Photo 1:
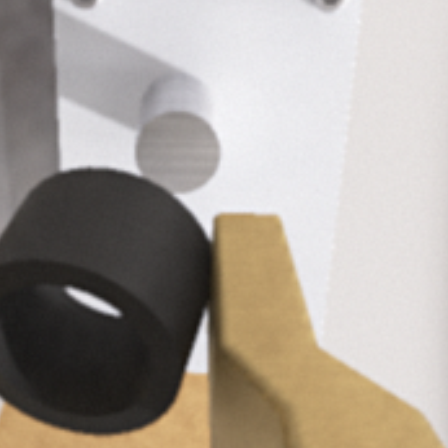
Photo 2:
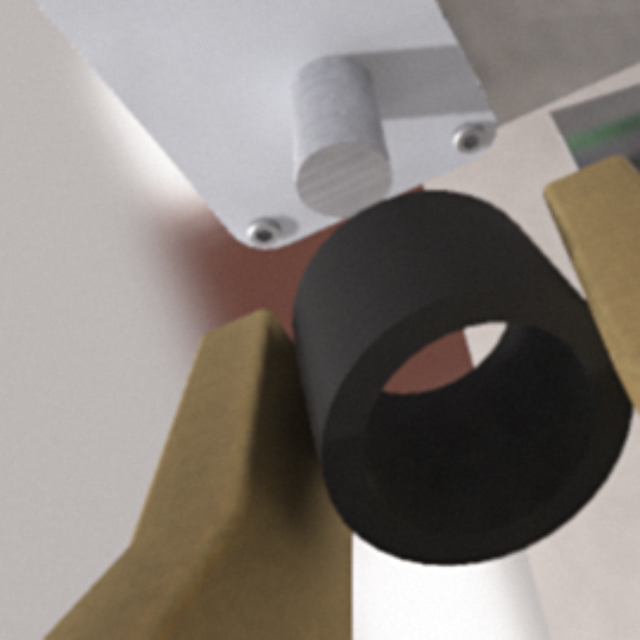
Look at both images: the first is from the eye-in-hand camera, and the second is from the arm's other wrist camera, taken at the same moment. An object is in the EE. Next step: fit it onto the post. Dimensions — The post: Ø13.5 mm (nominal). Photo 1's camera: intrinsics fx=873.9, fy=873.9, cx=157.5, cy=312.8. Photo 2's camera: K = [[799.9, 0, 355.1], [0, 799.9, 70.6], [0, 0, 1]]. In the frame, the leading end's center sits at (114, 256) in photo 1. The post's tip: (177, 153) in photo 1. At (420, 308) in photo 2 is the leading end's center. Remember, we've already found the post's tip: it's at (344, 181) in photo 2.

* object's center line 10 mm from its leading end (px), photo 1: (90, 305)
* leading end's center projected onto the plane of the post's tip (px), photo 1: (126, 174)
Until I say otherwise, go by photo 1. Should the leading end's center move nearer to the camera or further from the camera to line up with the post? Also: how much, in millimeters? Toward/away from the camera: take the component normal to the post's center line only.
4.1 mm nearer
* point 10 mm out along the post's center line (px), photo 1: (177, 176)
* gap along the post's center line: 29.2 mm
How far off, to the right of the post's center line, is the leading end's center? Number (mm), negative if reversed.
-7.8
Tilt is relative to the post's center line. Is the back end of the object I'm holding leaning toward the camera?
No.
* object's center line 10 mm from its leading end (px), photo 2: (450, 367)
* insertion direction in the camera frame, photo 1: [0.02, -0.49, 0.87]
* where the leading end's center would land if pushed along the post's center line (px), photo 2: (385, 139)
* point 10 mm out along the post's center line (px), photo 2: (350, 231)
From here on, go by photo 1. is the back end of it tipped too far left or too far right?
left
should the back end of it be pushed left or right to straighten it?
right
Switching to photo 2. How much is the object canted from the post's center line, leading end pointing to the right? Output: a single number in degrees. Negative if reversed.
-8
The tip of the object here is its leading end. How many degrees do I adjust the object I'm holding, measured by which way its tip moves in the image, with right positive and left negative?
8°
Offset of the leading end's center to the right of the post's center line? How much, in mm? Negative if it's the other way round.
6.4
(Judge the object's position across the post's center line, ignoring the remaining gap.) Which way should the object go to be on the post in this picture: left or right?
left
